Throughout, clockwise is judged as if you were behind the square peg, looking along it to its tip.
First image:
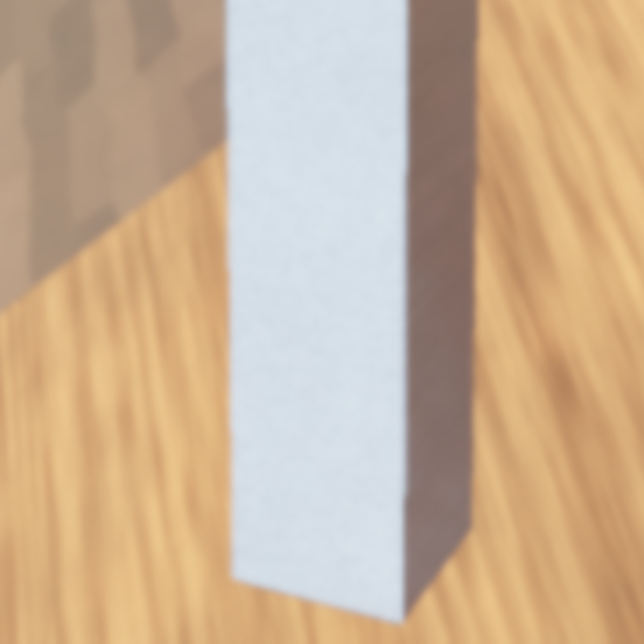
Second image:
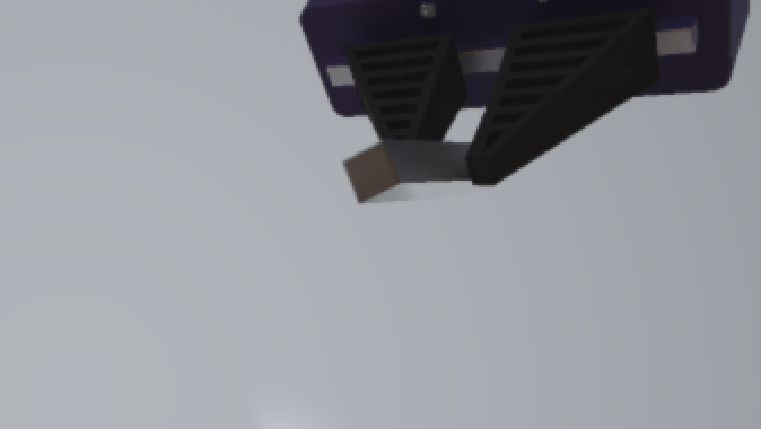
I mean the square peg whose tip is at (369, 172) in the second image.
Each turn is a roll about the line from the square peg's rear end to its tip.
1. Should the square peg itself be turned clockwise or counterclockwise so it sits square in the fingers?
counterclockwise
